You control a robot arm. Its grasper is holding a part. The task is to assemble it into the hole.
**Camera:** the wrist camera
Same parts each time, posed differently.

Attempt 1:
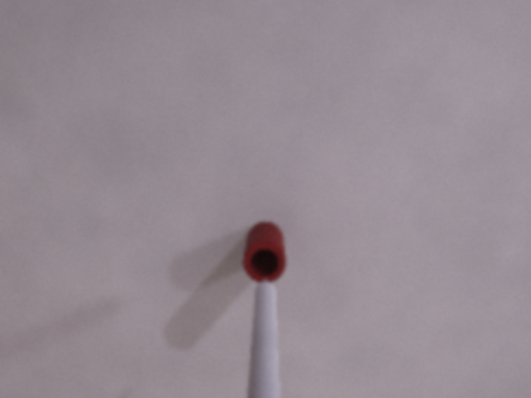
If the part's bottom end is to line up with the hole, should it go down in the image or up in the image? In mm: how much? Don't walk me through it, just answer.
0.3 mm down

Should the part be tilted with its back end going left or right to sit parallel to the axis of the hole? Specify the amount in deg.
0 degrees

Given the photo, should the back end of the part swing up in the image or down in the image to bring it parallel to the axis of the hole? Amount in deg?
0 degrees

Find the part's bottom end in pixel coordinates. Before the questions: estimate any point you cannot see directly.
(265, 280)

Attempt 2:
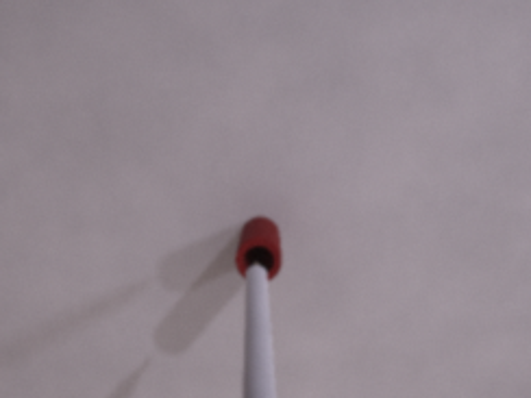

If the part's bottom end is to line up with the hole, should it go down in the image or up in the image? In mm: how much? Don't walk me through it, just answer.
1.4 mm down

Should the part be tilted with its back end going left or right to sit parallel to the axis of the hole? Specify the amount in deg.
1 degree left

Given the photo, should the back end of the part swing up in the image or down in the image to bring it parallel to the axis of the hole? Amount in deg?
3 degrees up

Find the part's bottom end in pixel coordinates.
(255, 263)

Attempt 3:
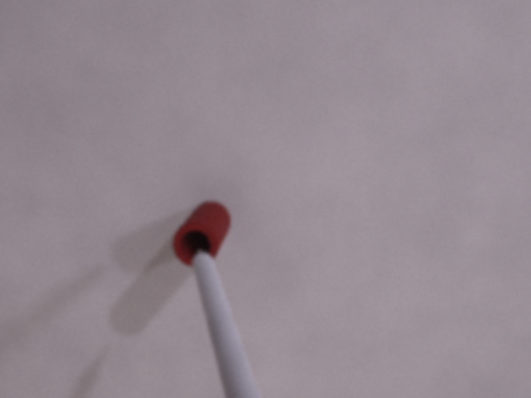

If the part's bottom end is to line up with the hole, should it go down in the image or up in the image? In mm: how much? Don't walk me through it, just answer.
2.2 mm down

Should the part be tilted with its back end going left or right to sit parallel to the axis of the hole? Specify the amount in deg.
14 degrees left

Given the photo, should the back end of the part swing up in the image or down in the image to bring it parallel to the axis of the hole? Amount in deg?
3 degrees up

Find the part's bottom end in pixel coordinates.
(199, 250)
